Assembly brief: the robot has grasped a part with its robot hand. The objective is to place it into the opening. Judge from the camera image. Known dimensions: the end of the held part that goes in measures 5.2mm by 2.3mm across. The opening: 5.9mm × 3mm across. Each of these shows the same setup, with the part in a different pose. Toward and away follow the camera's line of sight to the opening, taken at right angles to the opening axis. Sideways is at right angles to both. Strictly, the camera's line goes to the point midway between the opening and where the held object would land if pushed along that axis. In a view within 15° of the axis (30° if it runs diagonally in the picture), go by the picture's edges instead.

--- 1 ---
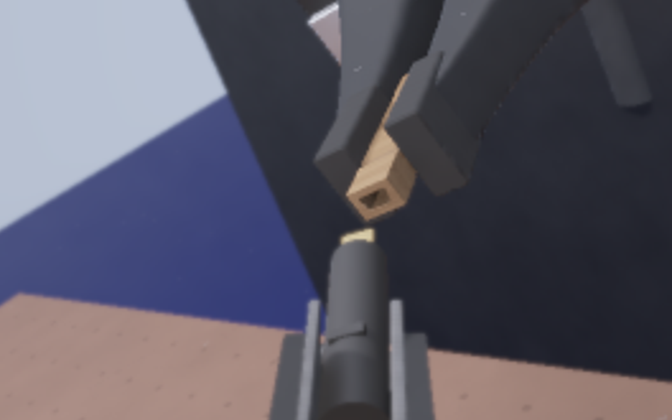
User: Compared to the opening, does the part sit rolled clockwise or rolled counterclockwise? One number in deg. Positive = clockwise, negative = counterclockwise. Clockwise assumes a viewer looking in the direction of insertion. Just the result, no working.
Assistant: +17.9
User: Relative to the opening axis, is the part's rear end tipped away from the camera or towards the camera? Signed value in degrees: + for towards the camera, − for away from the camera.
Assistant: +14.5
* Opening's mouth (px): (375, 199)
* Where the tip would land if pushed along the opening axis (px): (378, 195)
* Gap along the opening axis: 11.3 mm

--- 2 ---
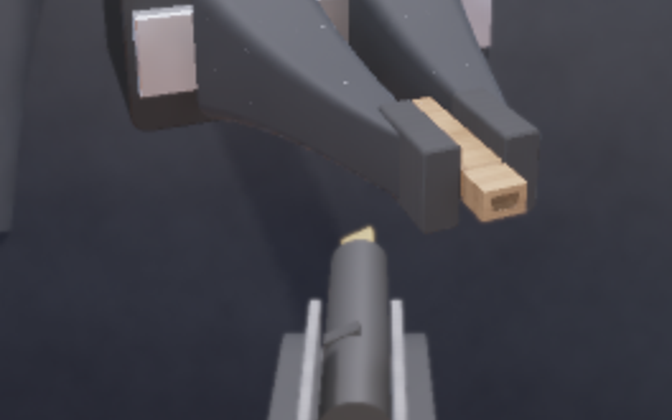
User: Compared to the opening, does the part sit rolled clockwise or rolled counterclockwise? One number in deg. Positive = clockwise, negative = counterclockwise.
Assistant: -26.4
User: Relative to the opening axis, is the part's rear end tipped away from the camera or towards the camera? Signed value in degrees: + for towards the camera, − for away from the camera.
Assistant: +14.0
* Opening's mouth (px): (505, 202)
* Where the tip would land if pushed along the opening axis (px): (349, 222)
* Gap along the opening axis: 5.0 mm
